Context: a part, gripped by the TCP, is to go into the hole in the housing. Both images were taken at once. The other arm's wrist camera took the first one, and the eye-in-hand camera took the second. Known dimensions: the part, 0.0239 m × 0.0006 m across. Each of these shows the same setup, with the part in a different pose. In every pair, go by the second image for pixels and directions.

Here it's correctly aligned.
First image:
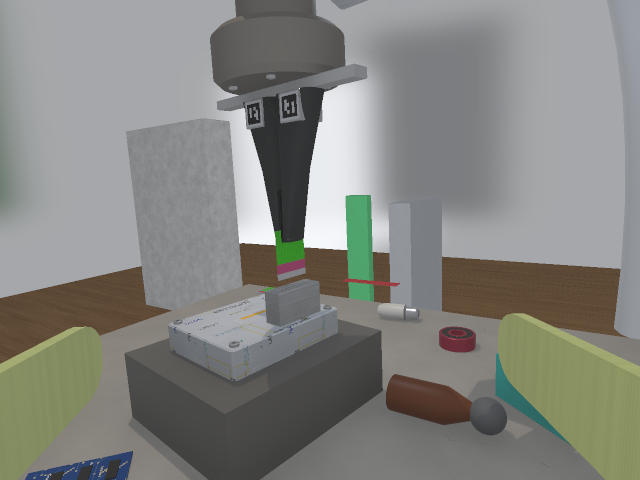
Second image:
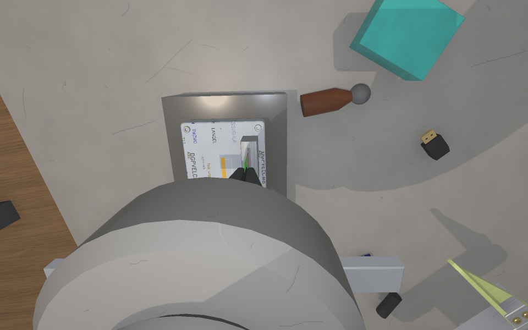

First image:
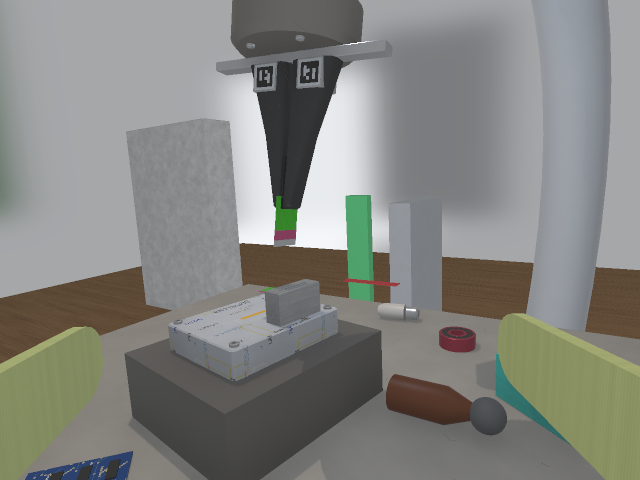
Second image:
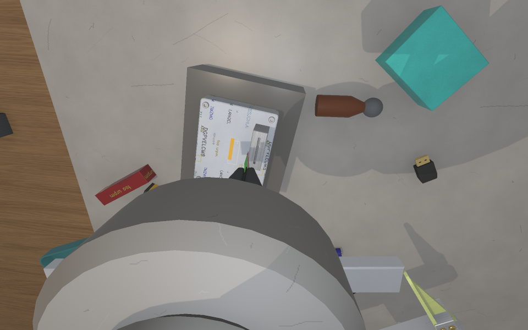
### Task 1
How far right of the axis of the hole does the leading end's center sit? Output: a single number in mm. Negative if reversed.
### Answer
-2
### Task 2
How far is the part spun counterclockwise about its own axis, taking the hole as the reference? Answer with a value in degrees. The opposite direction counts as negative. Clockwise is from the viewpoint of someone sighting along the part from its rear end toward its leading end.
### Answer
13
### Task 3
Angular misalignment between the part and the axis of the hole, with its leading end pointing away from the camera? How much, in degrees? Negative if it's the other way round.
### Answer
7
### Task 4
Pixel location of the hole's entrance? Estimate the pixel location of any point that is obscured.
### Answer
x=256, y=151
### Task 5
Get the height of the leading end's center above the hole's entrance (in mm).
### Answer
26

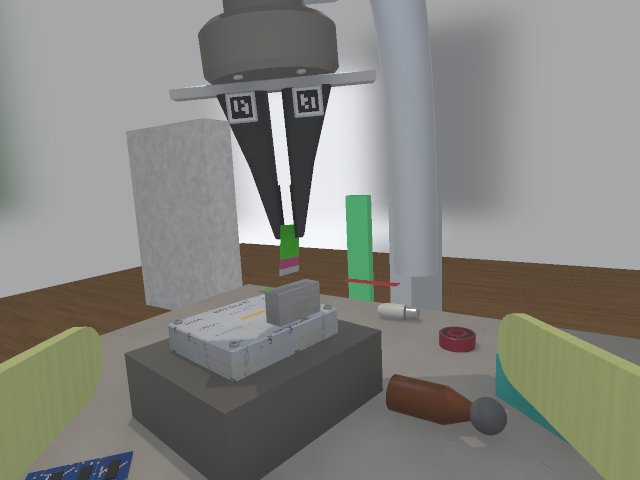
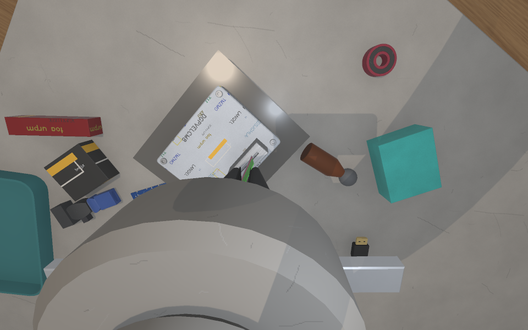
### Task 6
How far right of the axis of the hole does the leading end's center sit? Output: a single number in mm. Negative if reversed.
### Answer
-1
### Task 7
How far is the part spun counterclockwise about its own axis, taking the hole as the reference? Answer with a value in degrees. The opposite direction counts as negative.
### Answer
18
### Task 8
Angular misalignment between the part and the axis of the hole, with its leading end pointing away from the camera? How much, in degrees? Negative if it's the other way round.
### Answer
5
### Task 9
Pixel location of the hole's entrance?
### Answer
x=247, y=163
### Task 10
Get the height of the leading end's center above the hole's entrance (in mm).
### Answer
9

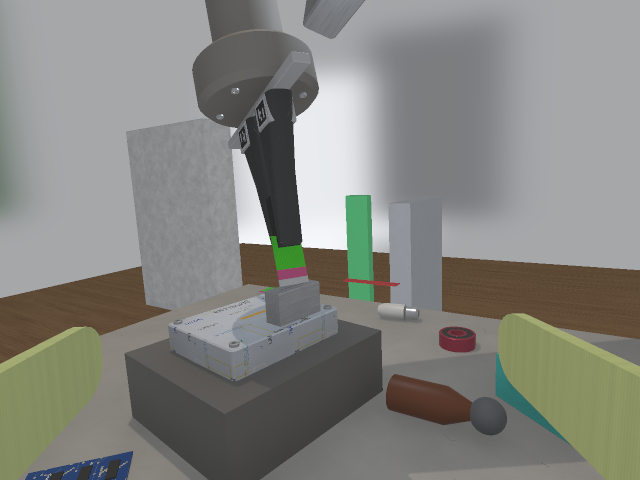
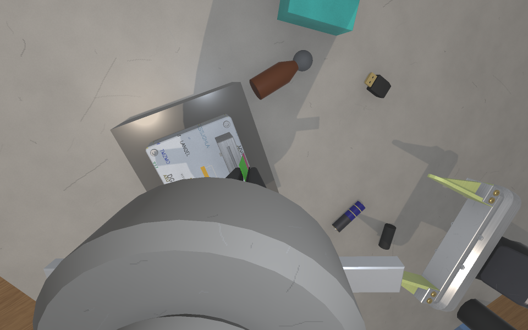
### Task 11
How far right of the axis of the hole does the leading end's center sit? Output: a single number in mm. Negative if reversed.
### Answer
11
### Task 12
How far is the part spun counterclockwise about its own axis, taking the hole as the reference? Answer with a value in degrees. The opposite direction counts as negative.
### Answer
0
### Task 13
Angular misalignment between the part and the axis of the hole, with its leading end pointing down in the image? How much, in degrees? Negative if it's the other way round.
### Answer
0
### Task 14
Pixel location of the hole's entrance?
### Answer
x=233, y=161
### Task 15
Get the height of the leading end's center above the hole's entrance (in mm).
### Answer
4

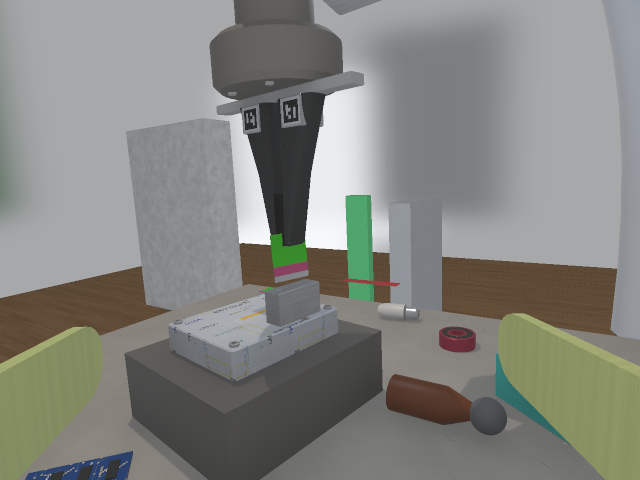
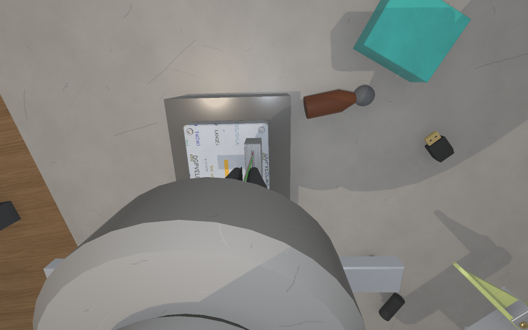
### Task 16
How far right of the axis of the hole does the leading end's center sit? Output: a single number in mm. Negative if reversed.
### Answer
-4
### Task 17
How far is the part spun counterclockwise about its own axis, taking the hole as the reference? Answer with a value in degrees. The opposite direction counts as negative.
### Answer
-20
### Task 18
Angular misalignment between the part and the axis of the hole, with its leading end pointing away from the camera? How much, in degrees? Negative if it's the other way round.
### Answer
-3
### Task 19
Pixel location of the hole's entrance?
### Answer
x=253, y=166
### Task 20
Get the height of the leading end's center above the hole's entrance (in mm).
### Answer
3
